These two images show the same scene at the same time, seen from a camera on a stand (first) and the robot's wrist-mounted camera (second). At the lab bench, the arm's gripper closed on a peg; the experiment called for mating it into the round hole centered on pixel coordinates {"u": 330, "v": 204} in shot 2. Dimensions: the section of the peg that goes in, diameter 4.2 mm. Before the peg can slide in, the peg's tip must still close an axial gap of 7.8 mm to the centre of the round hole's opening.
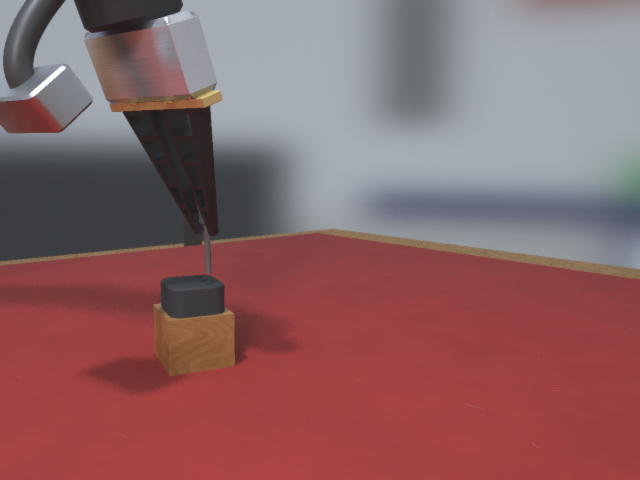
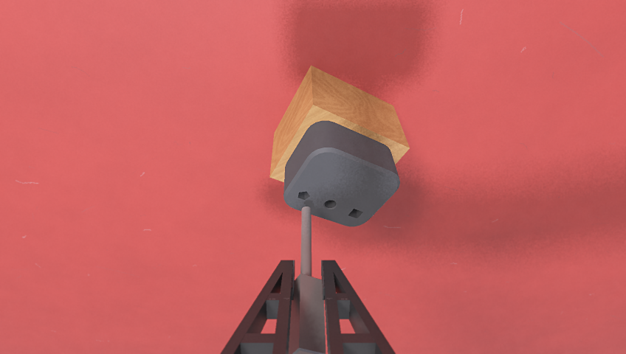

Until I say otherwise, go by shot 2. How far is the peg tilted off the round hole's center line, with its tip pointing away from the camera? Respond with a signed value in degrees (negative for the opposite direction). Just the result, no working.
2.7
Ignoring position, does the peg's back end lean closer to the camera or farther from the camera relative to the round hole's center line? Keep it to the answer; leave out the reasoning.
Closer
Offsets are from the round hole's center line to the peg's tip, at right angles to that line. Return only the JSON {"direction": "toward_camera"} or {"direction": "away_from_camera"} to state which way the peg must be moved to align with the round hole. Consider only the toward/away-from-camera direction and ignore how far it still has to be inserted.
{"direction": "away_from_camera"}
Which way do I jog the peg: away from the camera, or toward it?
away
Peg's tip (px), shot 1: (208, 273)
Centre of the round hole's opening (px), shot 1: (203, 280)
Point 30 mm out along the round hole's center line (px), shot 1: (203, 240)
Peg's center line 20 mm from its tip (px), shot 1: (207, 246)
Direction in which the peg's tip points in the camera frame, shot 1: [0.00, 0.98, 0.18]
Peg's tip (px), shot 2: (306, 209)
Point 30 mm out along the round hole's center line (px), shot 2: (335, 259)
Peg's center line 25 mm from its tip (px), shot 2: (306, 256)
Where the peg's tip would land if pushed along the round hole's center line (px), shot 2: (306, 196)
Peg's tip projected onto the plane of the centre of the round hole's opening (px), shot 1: (208, 283)
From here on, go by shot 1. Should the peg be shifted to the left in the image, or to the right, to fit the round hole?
It should be shifted to the left.
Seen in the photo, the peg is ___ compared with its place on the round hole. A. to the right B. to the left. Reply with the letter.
A
